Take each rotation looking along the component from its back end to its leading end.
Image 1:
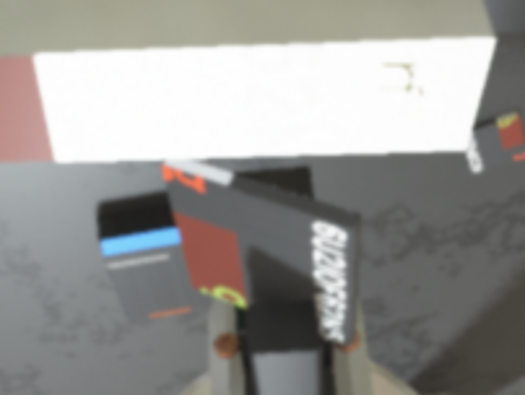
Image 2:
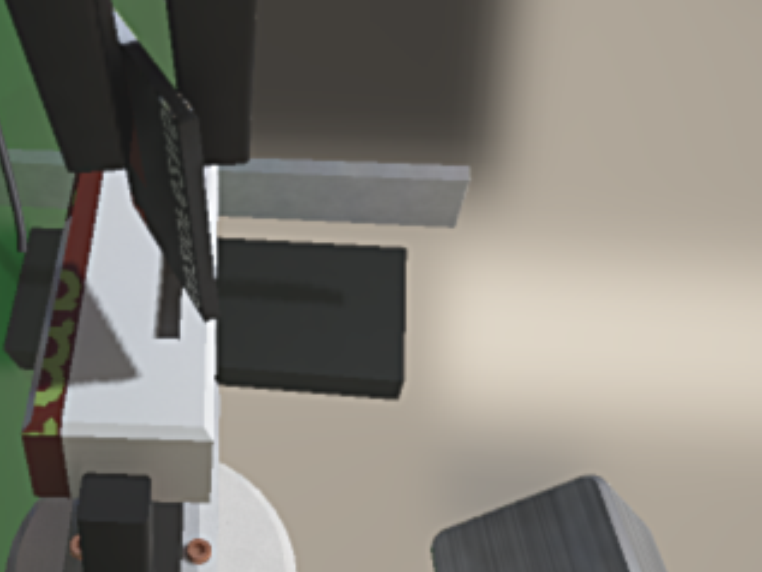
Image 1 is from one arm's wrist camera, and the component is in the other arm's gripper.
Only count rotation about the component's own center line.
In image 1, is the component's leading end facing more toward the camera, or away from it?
toward
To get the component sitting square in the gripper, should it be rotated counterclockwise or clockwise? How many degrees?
clockwise, 26 degrees
